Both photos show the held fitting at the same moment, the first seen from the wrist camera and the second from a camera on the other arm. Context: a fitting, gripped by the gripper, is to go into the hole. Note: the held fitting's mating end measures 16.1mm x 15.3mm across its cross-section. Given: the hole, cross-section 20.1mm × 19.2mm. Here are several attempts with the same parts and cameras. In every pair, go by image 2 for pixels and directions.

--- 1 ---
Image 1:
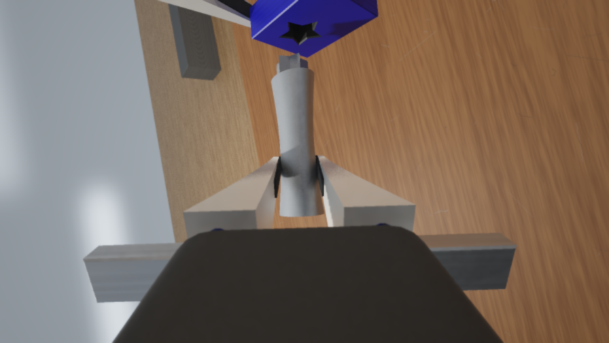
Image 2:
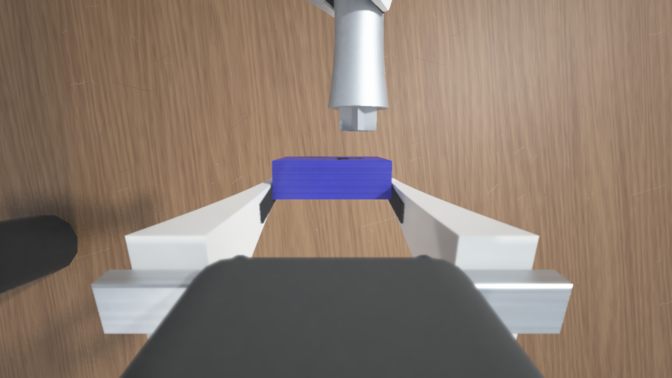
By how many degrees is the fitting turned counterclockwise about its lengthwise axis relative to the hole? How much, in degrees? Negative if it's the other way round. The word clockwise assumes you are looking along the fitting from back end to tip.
12
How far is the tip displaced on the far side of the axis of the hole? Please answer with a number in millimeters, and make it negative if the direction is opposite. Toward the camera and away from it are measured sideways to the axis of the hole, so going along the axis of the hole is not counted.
-3
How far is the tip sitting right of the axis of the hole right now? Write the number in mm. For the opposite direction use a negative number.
6

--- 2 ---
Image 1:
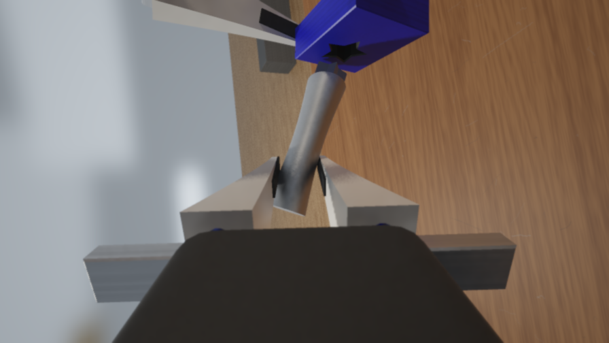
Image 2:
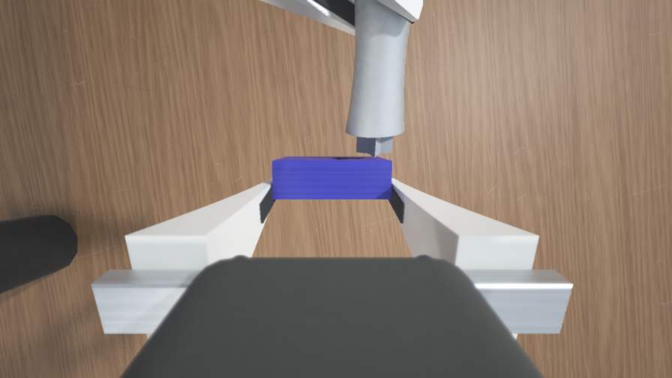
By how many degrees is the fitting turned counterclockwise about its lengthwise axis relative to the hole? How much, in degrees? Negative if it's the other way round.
15
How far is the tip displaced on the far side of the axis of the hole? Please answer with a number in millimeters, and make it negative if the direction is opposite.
3
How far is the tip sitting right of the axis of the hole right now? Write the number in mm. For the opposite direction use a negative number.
13

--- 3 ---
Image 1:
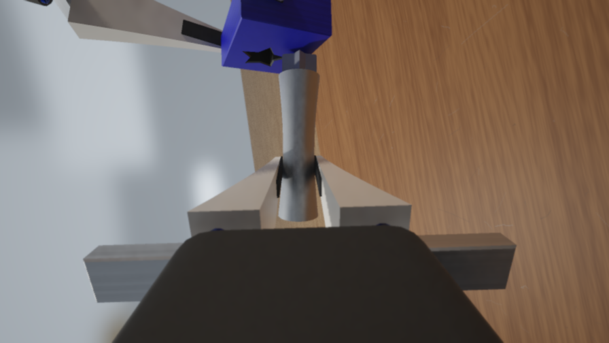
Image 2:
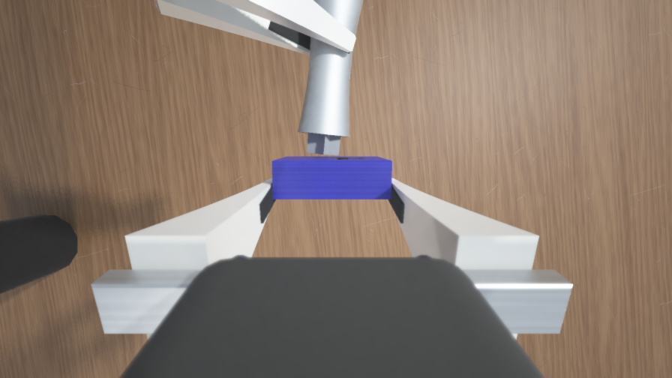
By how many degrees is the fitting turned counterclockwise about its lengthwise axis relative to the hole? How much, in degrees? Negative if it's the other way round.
24
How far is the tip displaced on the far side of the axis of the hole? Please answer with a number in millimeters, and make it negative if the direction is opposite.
14
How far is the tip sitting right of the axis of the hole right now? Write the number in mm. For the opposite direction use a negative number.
-11

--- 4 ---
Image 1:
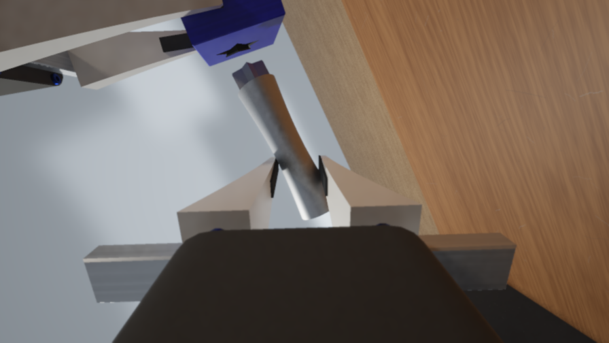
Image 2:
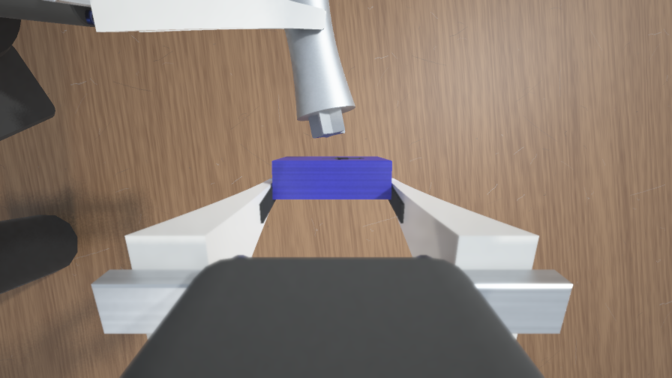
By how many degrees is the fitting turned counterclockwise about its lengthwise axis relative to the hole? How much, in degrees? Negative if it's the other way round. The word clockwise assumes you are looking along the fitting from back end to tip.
-3
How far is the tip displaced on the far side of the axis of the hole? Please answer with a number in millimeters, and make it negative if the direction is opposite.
0
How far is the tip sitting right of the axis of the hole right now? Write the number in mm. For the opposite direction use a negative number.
-7

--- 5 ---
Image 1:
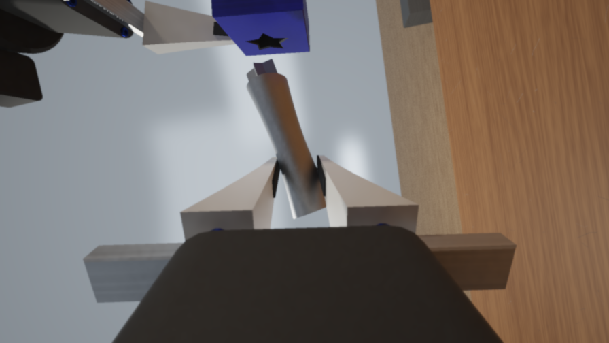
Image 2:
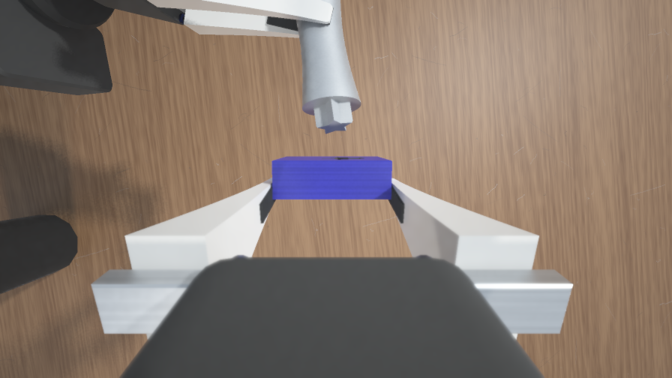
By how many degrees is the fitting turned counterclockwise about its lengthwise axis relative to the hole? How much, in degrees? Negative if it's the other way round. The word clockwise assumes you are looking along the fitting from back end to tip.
16
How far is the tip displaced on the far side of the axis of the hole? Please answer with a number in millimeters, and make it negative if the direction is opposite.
-3
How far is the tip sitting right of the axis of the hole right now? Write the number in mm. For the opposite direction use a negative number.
-5

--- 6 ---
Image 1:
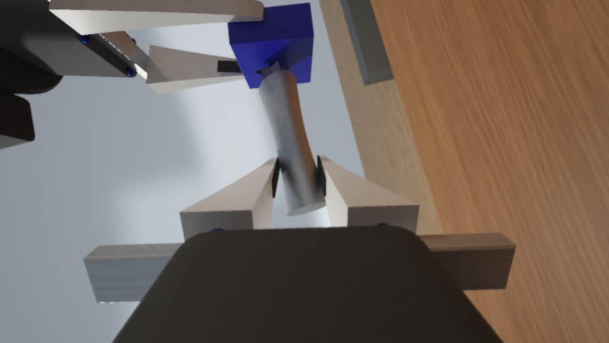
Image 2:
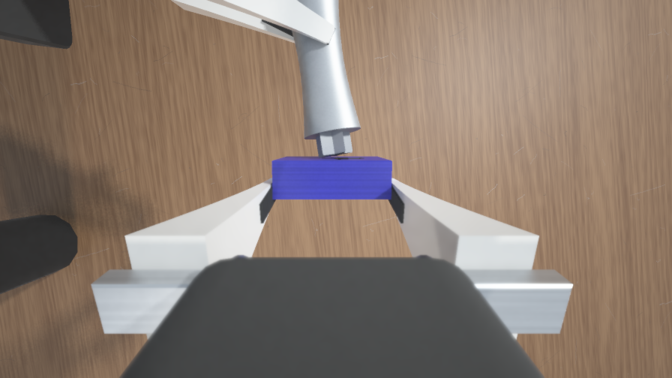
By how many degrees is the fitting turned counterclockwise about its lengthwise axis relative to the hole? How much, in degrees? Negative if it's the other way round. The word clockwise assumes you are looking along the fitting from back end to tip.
-22
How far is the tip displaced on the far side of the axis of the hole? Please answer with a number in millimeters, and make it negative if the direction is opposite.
0
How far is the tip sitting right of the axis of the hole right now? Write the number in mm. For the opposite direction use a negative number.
-5
